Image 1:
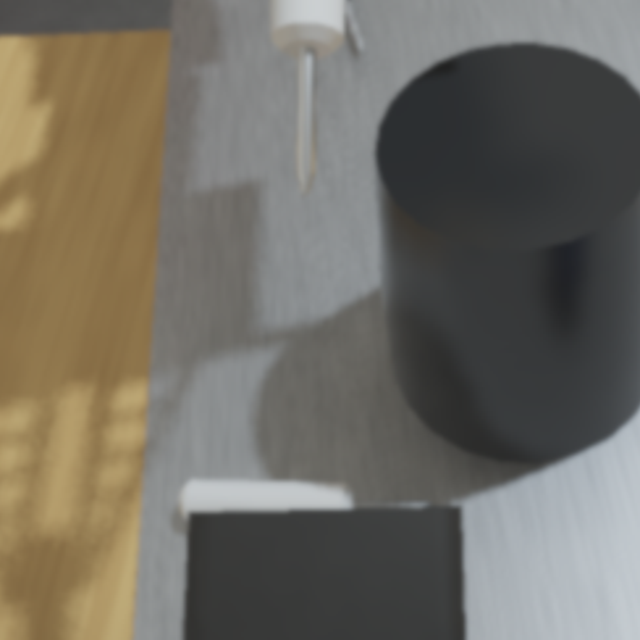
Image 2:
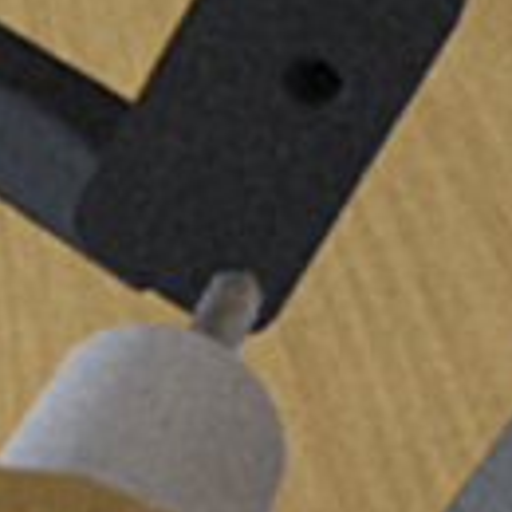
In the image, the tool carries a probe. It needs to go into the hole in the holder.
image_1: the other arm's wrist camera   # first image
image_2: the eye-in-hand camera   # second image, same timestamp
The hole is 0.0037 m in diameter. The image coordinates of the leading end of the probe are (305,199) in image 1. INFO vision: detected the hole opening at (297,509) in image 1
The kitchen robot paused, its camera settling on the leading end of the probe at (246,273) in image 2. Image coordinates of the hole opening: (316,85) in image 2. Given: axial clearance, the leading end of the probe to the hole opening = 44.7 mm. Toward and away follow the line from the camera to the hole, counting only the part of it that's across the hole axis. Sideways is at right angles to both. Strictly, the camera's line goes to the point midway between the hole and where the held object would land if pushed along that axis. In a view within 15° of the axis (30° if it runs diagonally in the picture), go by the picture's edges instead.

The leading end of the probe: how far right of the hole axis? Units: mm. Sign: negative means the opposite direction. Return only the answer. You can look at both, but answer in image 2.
1.8

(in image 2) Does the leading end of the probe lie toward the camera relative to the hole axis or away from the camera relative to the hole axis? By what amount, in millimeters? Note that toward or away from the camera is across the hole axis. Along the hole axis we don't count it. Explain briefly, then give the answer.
Image 2: tip at (246,273), hole at (316,85)
Image 1: tip at (305,199), hole at (297,509)
Let g be the gap along the axis, d the offset away from image 2's camera, and s the offset to the right in image 2
s ≈ 1.8 mm
In image 2 it looks 12.0 mm out along the axis: 0.26 g + 0.97 d - 0.02 s = 12.0
In image 1 it looks 44.7 mm out along the axis: 1.0 g - 0.01 s = 44.7
Solving: g = 44.7 mm, d = 0.4 mm
Answer: Away, 0.4 mm

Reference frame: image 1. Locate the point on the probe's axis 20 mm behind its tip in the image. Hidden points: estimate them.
(307,77)

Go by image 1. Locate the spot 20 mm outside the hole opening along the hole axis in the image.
(299,362)

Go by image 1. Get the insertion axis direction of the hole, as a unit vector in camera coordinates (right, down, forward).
[0.02, 0.95, -0.30]

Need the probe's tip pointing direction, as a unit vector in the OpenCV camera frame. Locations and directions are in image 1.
[0.02, 0.95, -0.30]

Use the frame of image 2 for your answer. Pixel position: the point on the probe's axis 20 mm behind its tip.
(187,387)

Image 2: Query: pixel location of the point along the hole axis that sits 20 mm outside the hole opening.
(279,149)

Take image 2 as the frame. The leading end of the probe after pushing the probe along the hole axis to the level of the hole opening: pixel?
(336,101)

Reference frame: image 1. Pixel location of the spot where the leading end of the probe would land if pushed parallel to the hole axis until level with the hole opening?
(301,509)
